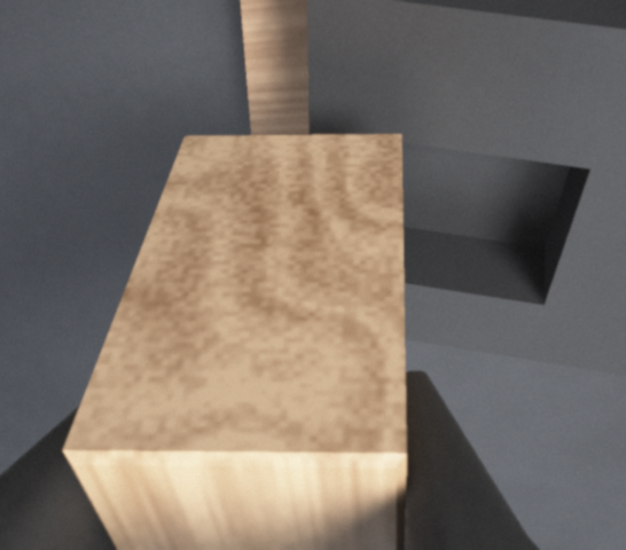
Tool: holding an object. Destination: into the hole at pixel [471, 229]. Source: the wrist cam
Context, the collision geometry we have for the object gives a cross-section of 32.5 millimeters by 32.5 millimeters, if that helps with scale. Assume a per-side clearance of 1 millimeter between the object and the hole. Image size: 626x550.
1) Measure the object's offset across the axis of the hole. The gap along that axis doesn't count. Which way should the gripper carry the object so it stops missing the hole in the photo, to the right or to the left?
It should carry it to the right.

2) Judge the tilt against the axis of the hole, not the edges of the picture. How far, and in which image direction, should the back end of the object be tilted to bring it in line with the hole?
8° to the left

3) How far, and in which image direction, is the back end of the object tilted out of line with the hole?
8° to the right

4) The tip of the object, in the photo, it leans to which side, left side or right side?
left

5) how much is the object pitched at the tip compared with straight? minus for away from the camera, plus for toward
-4°

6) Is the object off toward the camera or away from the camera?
toward the camera

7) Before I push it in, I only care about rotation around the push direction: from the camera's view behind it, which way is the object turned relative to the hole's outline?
Counterclockwise
